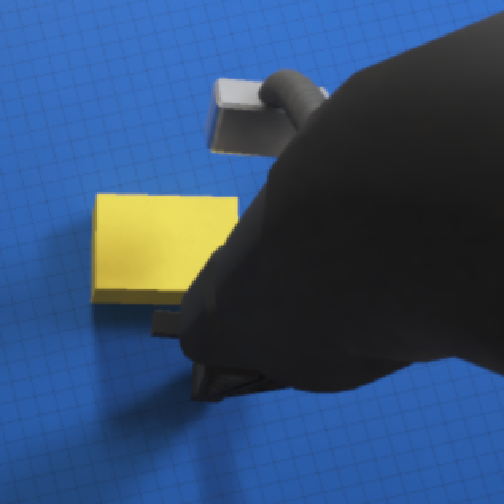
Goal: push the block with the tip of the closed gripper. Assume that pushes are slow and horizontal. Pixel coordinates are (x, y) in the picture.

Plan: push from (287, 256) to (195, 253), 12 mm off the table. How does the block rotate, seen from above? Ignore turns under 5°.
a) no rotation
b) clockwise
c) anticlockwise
a
